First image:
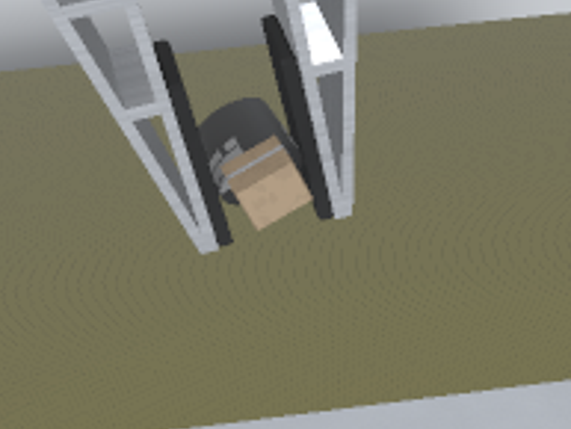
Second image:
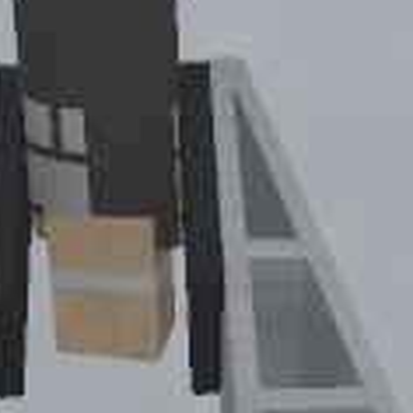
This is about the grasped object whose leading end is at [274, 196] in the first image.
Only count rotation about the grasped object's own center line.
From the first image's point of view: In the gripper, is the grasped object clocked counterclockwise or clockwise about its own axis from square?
counterclockwise
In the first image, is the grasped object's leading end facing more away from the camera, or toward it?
toward
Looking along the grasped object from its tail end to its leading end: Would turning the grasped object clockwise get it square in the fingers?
no
